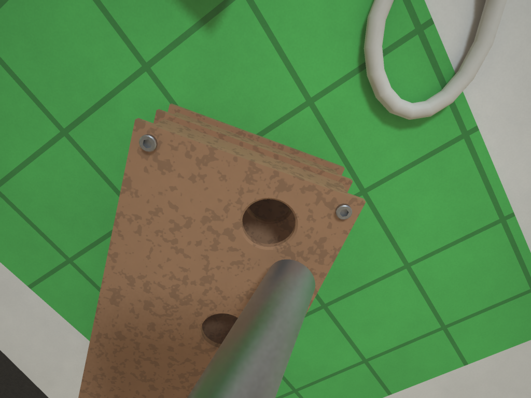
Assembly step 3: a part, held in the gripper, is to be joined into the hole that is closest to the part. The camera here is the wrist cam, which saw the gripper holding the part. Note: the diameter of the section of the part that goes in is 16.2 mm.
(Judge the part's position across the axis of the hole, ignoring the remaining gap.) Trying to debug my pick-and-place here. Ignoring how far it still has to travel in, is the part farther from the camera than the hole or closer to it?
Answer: Farther
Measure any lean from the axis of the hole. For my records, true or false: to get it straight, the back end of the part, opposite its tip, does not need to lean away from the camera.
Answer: False
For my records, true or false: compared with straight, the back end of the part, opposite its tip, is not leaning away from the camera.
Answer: True
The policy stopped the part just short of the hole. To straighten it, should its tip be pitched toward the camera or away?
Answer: Its tip should be pitched toward the camera.
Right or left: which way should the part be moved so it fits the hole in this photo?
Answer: left
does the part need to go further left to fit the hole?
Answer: yes
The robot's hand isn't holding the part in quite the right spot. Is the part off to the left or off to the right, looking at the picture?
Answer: It's off to the right.
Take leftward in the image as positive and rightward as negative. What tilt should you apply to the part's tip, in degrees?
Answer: 18.3°
